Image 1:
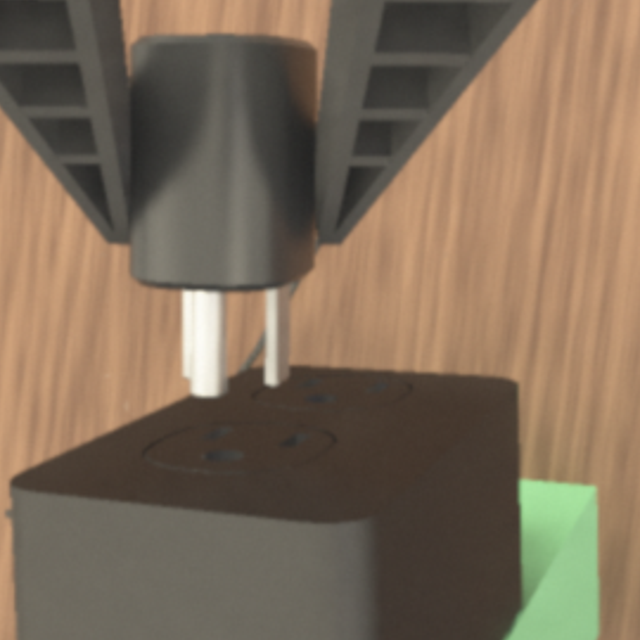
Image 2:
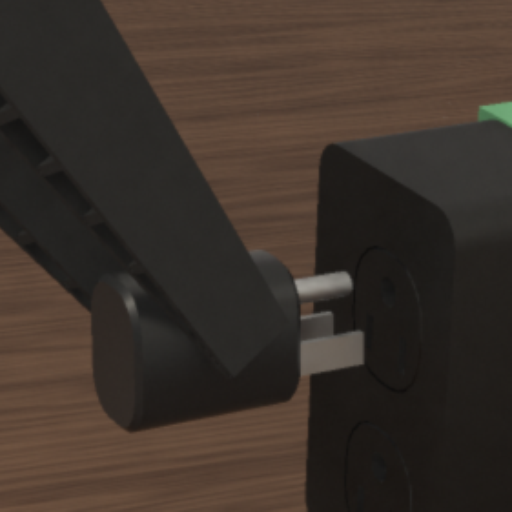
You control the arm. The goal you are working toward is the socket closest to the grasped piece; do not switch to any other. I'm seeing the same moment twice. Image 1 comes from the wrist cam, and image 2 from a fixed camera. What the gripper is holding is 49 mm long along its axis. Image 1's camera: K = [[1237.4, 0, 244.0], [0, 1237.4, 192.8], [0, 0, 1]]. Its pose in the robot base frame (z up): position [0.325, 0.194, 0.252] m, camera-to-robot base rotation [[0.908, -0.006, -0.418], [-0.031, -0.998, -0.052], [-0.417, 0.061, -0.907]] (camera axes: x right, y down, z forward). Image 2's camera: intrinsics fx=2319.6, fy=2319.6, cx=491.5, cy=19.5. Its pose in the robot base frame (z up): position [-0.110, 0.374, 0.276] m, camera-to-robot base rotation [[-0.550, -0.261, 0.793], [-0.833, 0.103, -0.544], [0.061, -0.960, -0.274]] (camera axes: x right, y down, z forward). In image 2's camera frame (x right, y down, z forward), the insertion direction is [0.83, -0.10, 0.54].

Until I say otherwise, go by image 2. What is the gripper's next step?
Swing the grasped piece's rear end 2 degrees closer to the camera, pivoting on its tip. Twist it 5 degrees clockwise, as seen from its rear end. Move the grasped piece 2.9 mm down in the image and 2.2 mm farther from the camera. Then slide it straight in.
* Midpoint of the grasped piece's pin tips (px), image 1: x=224, y=386
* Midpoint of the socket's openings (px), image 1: x=240, y=445
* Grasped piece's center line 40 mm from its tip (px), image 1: x=225, y=103
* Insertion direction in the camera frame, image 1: [0.03, 1.00, 0.05]
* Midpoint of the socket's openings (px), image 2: x=386, y=319
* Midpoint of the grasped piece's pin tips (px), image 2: x=348, y=312
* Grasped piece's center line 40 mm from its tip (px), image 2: x=157, y=346
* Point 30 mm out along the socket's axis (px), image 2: x=251, y=346
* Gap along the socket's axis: 9.3 mm
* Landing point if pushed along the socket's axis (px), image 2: x=389, y=303
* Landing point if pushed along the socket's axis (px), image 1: x=226, y=451
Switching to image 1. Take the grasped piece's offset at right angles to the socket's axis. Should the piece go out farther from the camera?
Yes
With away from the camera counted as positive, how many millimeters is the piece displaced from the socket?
-2.9 mm
